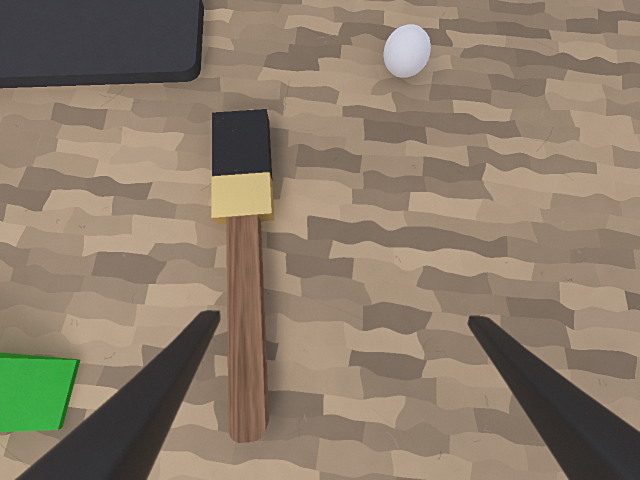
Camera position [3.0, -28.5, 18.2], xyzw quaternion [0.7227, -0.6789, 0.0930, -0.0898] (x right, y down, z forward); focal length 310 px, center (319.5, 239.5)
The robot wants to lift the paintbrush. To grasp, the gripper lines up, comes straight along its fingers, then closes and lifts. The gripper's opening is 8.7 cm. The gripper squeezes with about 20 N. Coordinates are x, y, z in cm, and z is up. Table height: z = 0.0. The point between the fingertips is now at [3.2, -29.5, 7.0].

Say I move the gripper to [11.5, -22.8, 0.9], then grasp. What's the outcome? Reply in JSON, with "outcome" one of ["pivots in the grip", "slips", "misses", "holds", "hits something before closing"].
{"outcome": "holds"}

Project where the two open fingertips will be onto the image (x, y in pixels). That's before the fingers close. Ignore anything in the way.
[159, 170] and [302, 174]

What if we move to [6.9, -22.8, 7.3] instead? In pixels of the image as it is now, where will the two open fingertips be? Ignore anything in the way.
[52, 200] and [286, 205]

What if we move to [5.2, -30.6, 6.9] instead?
[257, 260] and [490, 265]

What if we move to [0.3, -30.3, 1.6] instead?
[259, 378] and [435, 381]
